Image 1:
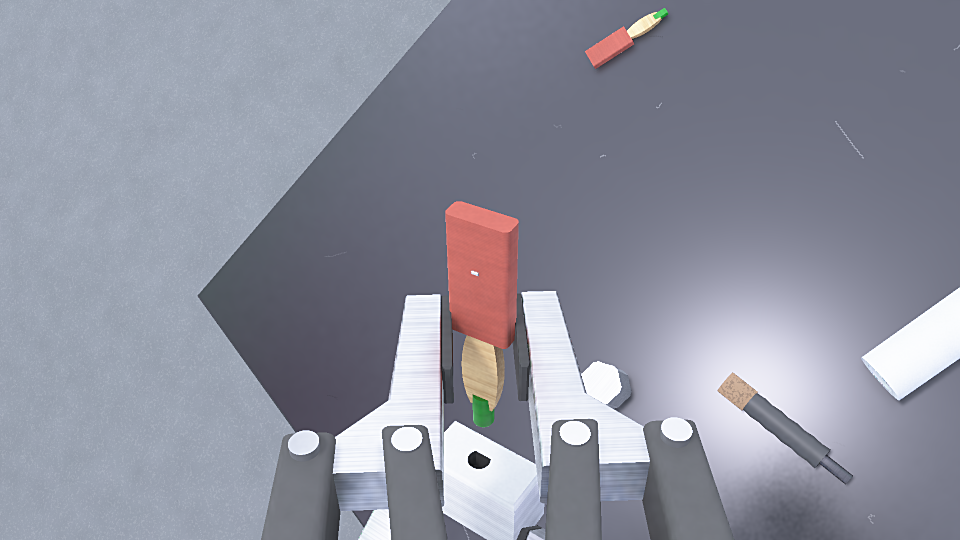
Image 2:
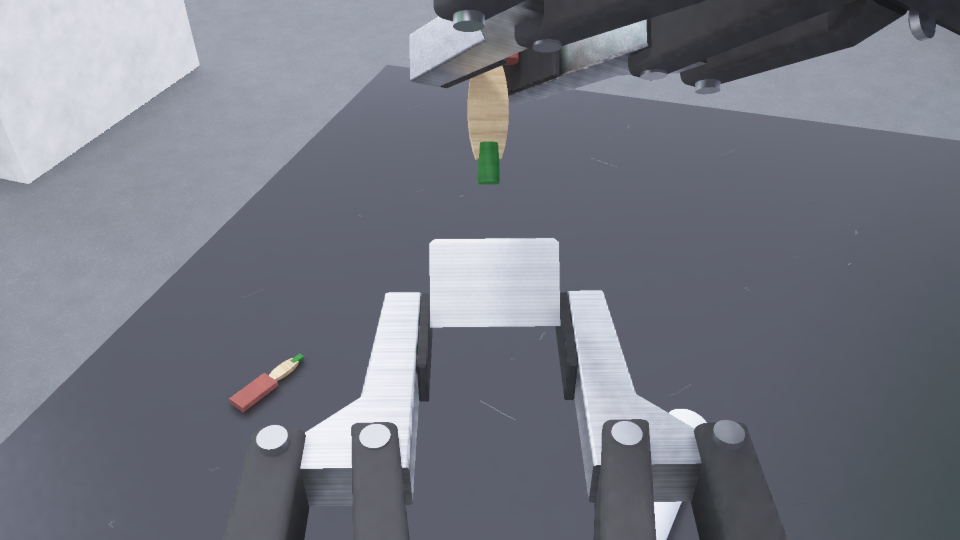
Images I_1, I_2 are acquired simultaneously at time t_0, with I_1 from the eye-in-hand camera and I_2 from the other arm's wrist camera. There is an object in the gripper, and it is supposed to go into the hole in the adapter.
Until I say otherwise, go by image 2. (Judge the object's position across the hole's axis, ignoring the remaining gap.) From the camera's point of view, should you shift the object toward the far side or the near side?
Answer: The near side
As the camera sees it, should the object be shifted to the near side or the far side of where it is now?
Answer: the near side
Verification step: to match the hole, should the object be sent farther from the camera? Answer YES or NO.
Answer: NO
